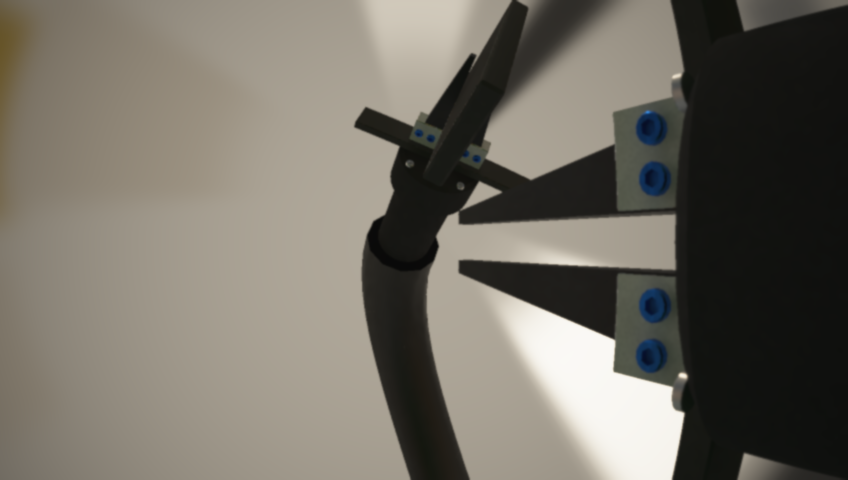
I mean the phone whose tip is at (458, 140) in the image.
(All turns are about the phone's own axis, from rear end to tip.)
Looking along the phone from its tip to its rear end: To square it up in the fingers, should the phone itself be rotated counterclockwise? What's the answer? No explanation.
Yes
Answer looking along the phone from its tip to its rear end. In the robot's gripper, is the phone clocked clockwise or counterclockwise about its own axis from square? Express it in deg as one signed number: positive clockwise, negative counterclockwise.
5
